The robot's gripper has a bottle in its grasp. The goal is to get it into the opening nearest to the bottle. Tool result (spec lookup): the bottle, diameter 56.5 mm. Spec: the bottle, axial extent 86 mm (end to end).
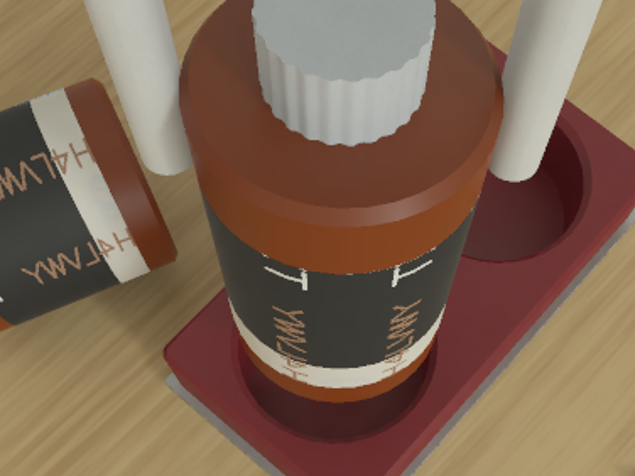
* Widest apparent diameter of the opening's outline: 194 px
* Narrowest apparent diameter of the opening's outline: 181 px
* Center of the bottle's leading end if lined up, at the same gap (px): (334, 313)
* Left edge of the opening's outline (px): (236, 343)
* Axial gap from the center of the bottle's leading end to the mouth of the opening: 20 mm
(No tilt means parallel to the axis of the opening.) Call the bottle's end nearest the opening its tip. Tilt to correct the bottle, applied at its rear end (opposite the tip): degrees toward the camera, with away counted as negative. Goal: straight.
4°
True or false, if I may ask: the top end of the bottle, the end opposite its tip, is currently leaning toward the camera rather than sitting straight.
False
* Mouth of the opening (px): (334, 343)
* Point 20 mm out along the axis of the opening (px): (334, 313)
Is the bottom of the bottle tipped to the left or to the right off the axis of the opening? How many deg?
Left, 1°
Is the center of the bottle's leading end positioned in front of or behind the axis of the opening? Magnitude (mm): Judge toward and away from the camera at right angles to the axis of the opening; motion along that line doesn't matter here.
Behind, 1 mm
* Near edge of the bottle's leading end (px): (337, 398)
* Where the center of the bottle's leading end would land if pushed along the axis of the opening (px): (337, 341)
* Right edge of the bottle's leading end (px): (430, 312)
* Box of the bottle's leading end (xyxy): [243, 231, 430, 398]
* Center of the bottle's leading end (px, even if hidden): (337, 311)
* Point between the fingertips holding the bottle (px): (341, 154)
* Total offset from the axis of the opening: 1 mm
